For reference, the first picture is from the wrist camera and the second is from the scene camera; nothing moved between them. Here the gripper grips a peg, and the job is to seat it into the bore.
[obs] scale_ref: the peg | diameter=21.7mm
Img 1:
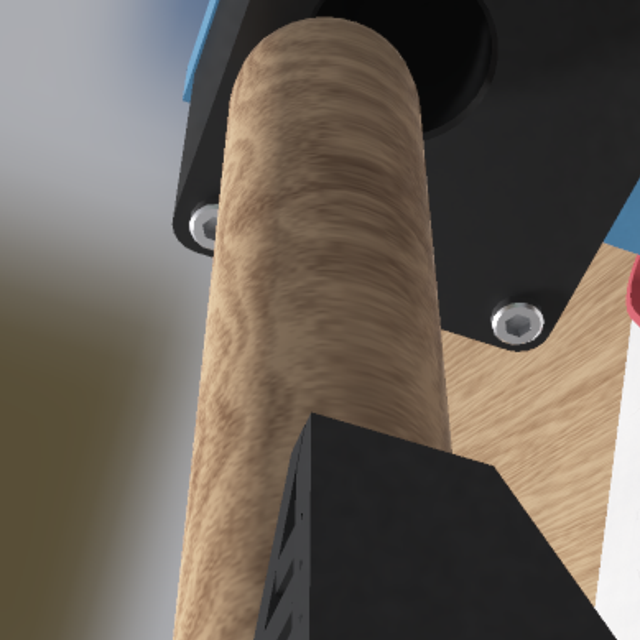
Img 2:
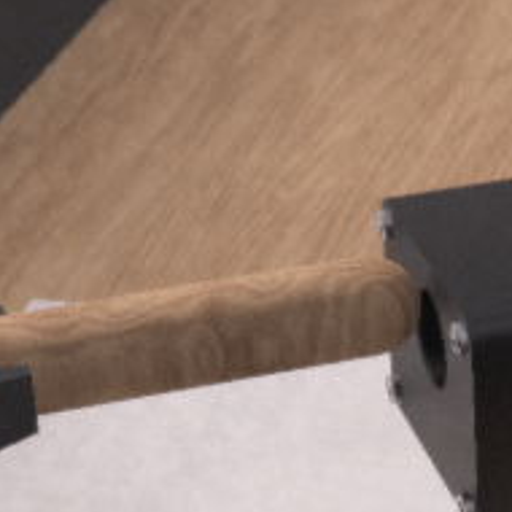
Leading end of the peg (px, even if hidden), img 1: [324, 73]
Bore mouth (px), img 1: [399, 55]
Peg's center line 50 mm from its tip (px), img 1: [323, 313]
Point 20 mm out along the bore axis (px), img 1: [405, 137]
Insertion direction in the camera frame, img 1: [0.00, -0.66, 0.75]
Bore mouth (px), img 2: [430, 338]
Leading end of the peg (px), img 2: [417, 298]
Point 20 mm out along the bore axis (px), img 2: [341, 353]
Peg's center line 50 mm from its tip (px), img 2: [189, 336]
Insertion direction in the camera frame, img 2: [0.91, -0.20, 0.37]
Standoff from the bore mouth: 1.1 mm
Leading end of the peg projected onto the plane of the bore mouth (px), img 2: [422, 297]
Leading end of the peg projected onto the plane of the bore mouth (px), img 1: [325, 69]
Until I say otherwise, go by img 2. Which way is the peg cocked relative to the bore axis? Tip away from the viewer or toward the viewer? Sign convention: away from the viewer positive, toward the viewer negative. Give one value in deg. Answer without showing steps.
0
